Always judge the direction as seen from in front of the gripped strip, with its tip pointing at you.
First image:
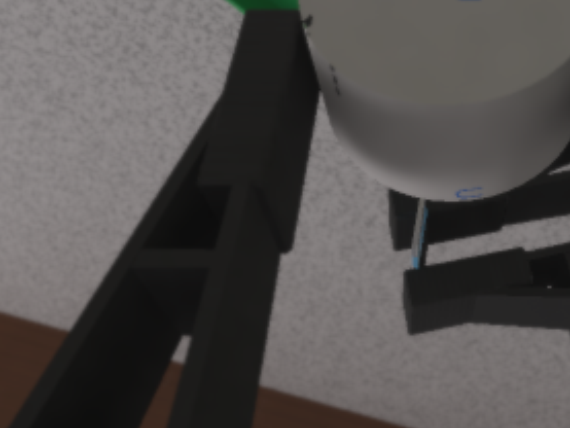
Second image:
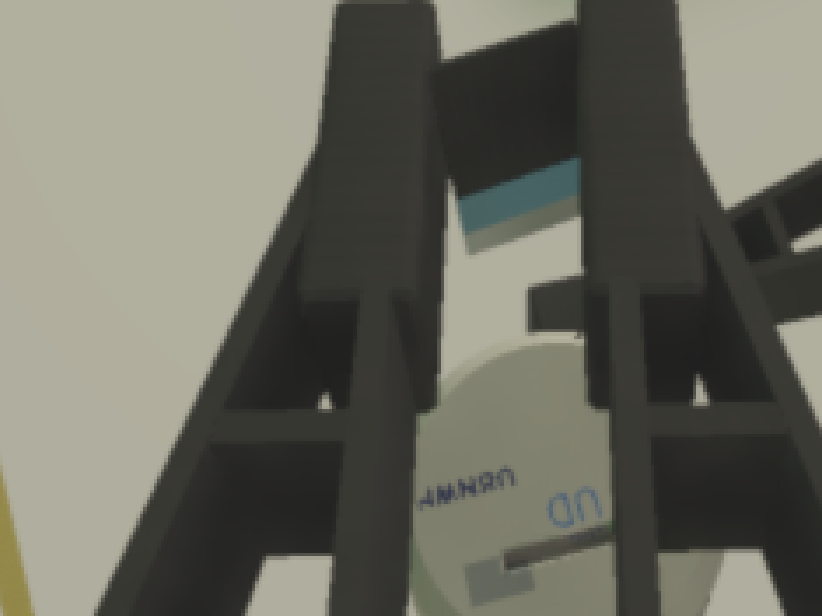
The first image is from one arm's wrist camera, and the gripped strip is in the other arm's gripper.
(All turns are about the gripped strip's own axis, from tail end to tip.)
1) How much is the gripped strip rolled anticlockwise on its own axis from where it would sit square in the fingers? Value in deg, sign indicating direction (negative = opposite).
-20
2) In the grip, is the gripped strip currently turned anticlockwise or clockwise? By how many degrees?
20° clockwise
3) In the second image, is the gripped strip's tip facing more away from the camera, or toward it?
away
